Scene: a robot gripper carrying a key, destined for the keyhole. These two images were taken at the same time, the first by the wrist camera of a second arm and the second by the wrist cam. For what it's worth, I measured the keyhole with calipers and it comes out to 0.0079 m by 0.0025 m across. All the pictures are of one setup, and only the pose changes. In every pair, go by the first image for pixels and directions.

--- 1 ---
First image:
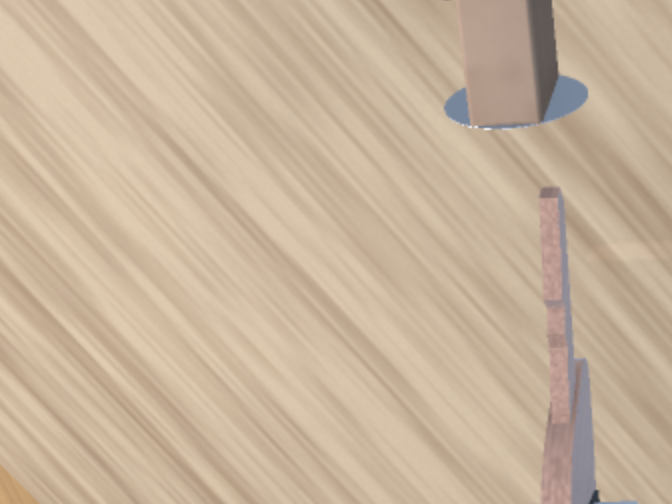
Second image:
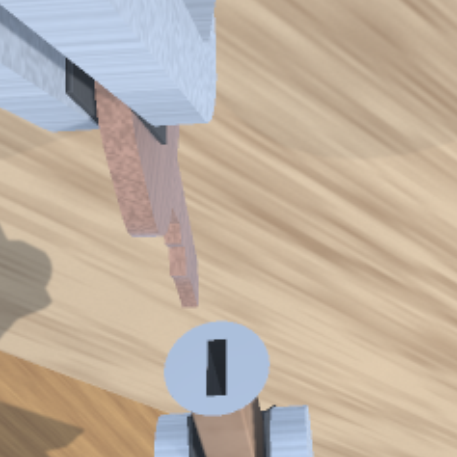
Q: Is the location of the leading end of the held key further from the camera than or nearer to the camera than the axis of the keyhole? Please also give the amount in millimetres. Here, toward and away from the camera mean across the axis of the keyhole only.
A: 2.5 mm further
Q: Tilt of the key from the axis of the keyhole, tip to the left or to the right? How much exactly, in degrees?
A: 2 degrees right
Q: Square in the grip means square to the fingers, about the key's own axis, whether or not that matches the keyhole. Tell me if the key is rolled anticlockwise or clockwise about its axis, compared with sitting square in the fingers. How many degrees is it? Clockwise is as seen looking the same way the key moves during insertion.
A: 0 degrees

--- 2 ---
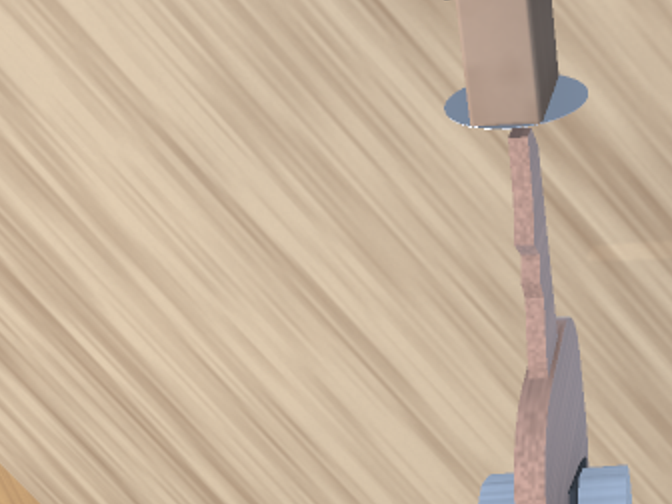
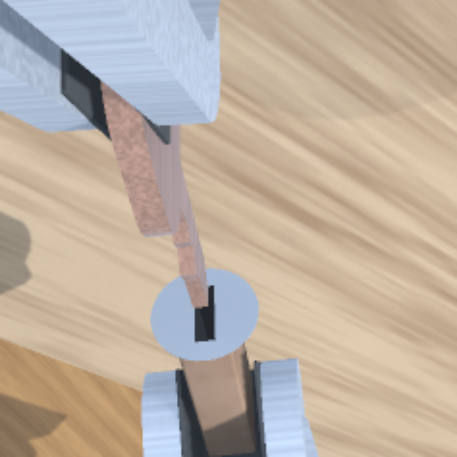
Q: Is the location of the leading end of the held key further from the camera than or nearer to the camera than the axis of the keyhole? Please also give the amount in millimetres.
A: 0.2 mm nearer
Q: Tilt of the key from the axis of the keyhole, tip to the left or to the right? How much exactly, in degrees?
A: 0 degrees
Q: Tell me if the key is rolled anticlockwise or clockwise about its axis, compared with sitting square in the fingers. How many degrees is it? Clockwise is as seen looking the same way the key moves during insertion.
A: 4 degrees anticlockwise

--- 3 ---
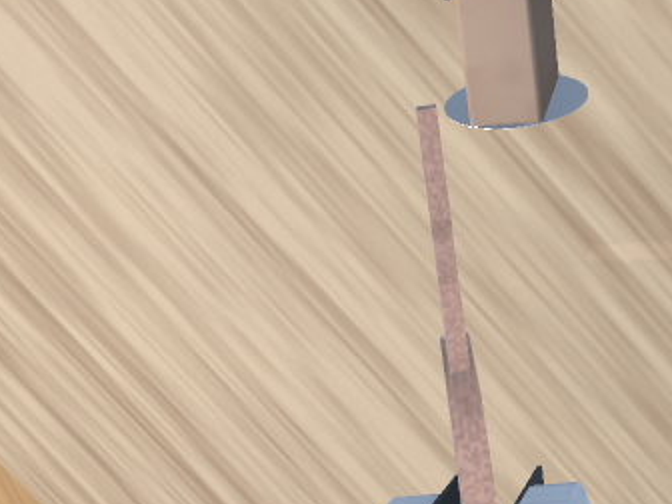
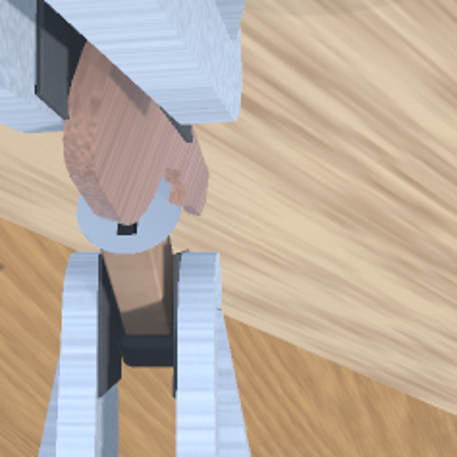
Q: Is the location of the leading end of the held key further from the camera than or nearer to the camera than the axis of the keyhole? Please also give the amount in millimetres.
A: 1.9 mm further
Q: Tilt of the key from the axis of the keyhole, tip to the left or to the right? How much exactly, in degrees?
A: 0 degrees
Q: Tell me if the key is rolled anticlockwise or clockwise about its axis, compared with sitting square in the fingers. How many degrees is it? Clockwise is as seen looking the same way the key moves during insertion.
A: 18 degrees clockwise

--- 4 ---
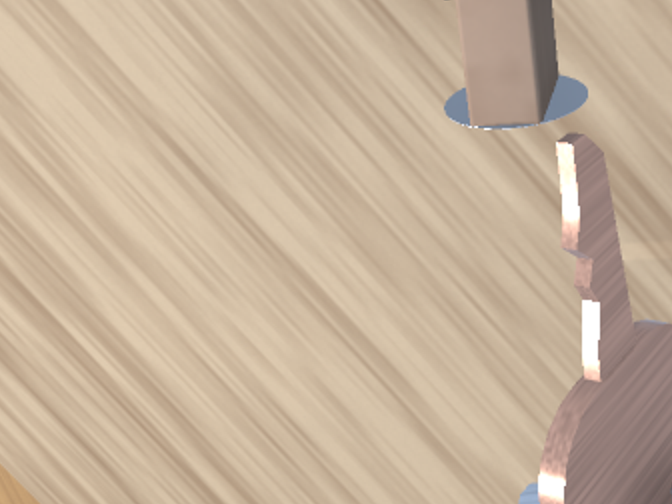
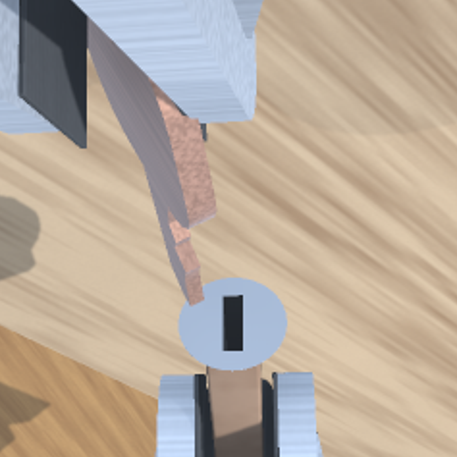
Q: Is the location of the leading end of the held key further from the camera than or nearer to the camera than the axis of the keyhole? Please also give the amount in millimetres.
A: 0.1 mm further
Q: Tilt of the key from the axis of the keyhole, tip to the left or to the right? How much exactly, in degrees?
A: 5 degrees left
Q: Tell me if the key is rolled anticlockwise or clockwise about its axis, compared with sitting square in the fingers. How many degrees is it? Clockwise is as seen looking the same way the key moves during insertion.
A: 28 degrees anticlockwise
